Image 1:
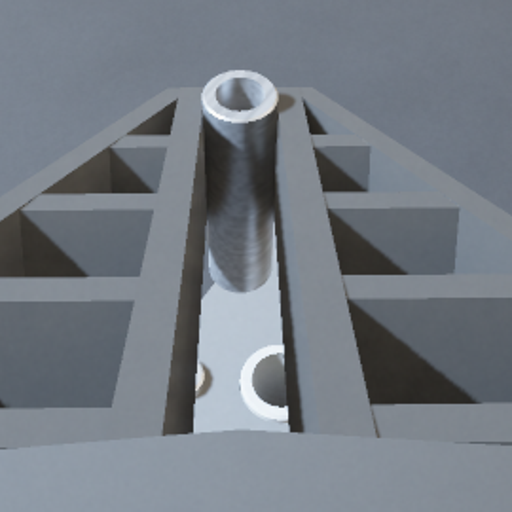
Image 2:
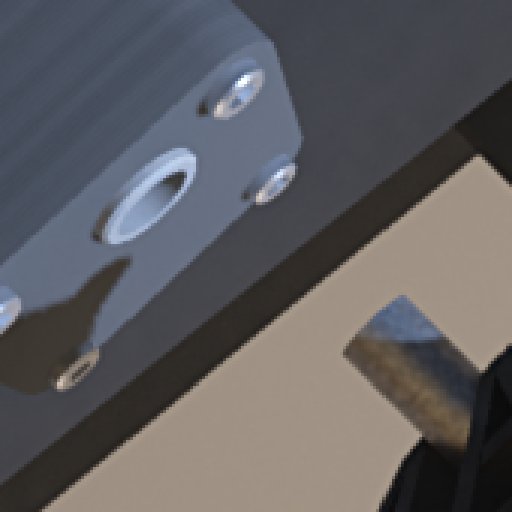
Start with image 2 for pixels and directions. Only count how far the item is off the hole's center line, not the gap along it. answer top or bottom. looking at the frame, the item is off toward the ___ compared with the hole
top

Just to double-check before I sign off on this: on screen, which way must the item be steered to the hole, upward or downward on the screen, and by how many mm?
Downward, 6 mm

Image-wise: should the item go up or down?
Down
